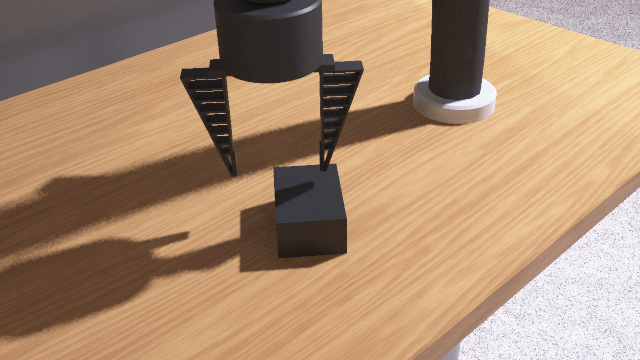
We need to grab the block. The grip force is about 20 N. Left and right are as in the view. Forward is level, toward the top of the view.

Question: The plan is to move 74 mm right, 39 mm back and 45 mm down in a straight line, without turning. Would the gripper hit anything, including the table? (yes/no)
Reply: yes
